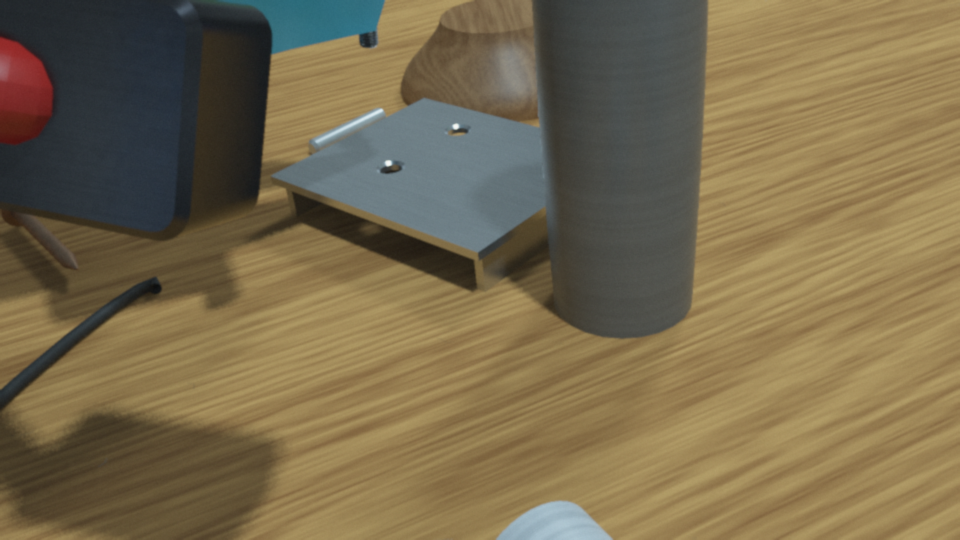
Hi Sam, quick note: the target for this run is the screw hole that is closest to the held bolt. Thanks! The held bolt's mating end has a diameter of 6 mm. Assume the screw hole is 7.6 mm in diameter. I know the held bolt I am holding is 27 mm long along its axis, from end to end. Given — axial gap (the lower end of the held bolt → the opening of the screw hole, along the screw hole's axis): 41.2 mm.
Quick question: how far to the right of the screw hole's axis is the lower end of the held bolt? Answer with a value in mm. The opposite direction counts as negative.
-0.9
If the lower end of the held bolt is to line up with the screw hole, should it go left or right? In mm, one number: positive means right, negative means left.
+0.9
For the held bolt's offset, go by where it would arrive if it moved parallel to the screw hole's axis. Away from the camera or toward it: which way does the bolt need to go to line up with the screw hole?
toward
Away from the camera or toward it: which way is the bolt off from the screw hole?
away
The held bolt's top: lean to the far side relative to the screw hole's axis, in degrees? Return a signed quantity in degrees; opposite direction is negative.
-13.3
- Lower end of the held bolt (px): (368, 43)
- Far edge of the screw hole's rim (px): (389, 162)
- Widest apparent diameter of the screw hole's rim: 23 px
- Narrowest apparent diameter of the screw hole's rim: 10 px
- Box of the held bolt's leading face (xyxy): [359, 38, 378, 49]
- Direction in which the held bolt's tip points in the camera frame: [-0.01, 0.71, 0.70]
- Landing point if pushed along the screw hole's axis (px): (387, 165)
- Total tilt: 13.8°
